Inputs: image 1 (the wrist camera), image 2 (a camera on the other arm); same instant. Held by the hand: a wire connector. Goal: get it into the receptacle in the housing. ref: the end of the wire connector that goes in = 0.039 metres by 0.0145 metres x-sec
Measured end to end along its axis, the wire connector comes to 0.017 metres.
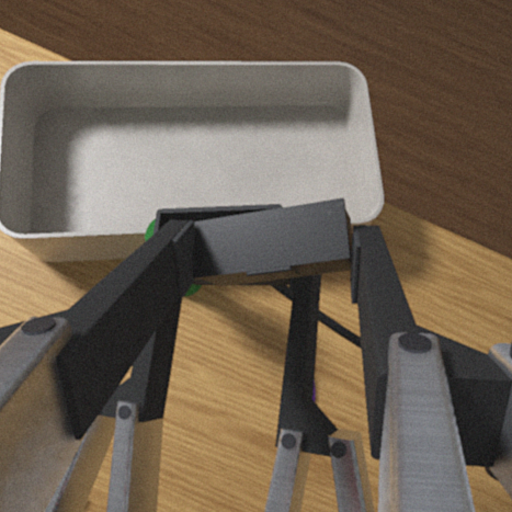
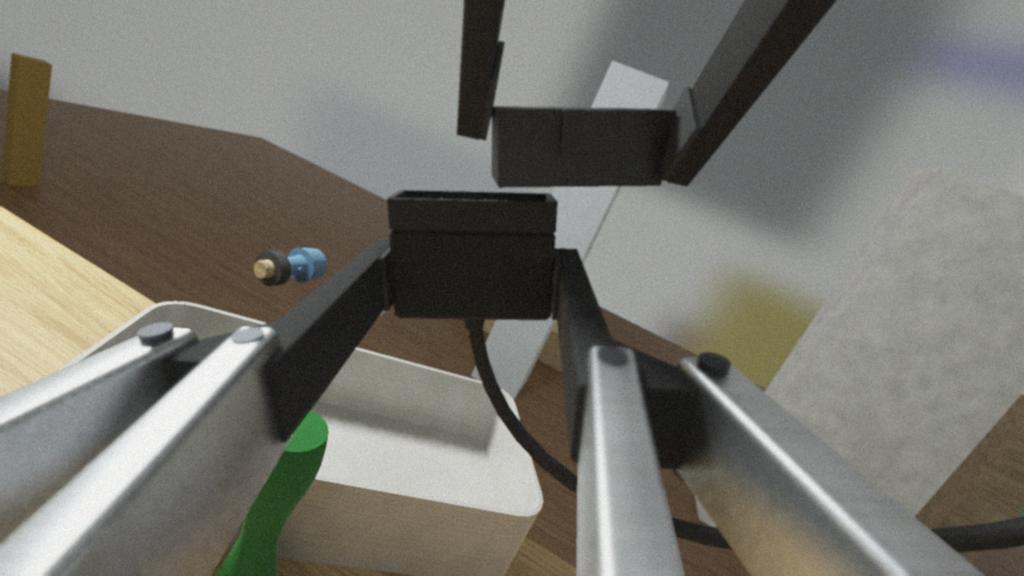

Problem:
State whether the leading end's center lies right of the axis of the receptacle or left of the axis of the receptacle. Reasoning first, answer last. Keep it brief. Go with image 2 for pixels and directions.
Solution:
Leading end at (573, 181), receptacle at (474, 195)
Gap along the axis ≈ 5.1 mm
Pushed straight in, it lands at (571, 202)
Its miss has a component of 97.1 px right
Scale that way ≈ 3.87 px/mm
Offset = 97.1 / 3.87 = 25.1 mm
=> Right
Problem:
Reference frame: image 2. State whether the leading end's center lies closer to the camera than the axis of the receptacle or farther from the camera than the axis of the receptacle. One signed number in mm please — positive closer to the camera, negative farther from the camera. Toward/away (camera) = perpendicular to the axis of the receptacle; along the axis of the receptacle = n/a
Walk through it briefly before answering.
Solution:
Image 2: leading end at (573, 181), receptacle at (474, 195)
Image 1: leading end at (284, 253), receptacle at (214, 233)
Let g be the gap along the axis, d the offset away from image 2's camera, and s the offset to the right in image 2
s ≈ 25.1 mm
In image 2 it looks 3.8 mm out along the axis: 0.99 g + 0.13 d - 0.01 s = 3.8
In image 1 it looks -8.3 mm across the axis (down is positive): -0.83 d - 0.56 s = -8.3
Solving: g = 5.0 mm, d = -6.9 mm
=> 6.9
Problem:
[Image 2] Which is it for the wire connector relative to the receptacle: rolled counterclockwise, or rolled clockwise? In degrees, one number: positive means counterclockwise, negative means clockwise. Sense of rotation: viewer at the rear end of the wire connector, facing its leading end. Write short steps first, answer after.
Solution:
Across its leading end, its midline runs from (494, 182) to (648, 180)
Matched to the receptacle, that would run from (494, 180) to (651, 182)
So it's rolled about 7° counterclockwise
=> 7
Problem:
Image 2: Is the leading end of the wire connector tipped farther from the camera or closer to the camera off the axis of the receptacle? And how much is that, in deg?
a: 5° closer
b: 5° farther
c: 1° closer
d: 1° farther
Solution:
b
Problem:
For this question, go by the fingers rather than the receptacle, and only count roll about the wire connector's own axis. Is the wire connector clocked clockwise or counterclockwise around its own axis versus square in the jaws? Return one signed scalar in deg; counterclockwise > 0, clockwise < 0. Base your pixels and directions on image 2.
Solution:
7
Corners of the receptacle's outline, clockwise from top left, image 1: (160, 212), (277, 208), (273, 256), (153, 257)
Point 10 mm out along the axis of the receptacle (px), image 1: (200, 222)
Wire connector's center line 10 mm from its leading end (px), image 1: (274, 245)
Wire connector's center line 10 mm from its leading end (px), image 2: (576, 138)
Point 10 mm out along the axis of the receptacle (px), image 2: (474, 156)
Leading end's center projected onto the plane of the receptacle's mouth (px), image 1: (289, 258)
